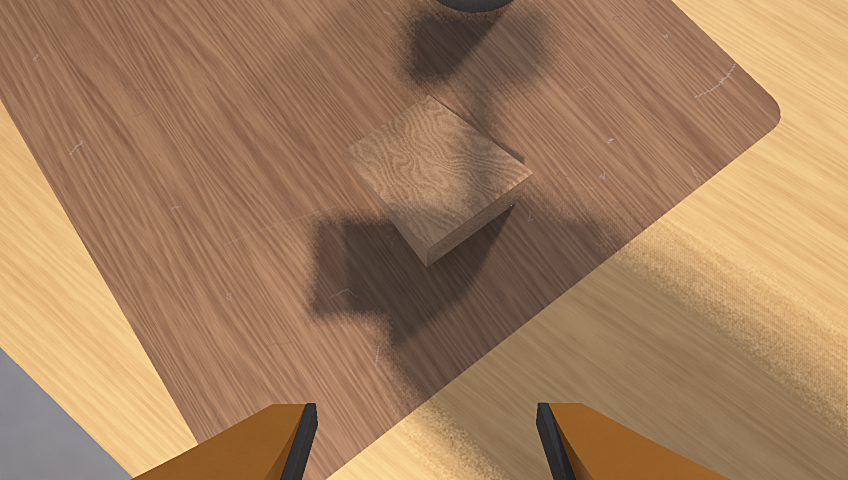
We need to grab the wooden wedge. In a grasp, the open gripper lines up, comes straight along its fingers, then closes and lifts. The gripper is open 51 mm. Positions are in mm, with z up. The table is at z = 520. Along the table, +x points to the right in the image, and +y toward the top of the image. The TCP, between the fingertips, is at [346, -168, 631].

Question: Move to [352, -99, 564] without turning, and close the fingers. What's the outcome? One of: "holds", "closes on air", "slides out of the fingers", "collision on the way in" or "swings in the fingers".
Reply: closes on air

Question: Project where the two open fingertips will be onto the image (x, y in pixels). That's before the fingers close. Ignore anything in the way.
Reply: [377, 218] and [502, 218]

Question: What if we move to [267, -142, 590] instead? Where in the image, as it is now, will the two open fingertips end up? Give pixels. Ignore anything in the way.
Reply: [111, 318] and [266, 318]
